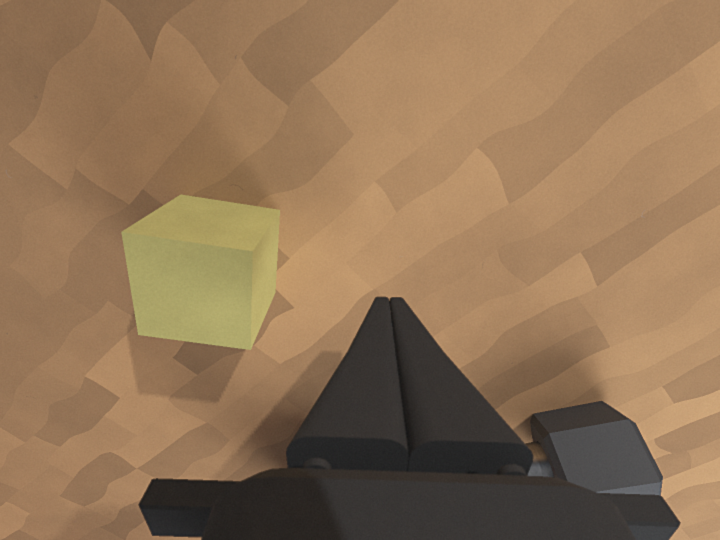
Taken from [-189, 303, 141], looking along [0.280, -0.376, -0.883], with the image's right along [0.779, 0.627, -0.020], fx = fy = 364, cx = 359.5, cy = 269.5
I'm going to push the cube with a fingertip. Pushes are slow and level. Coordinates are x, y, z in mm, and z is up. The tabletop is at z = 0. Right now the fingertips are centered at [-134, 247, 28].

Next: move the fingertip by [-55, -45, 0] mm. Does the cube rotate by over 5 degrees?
Yes

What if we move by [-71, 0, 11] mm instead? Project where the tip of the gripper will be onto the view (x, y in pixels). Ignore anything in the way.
[208, 208]

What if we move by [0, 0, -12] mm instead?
[386, 297]

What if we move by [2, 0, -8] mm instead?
[390, 304]
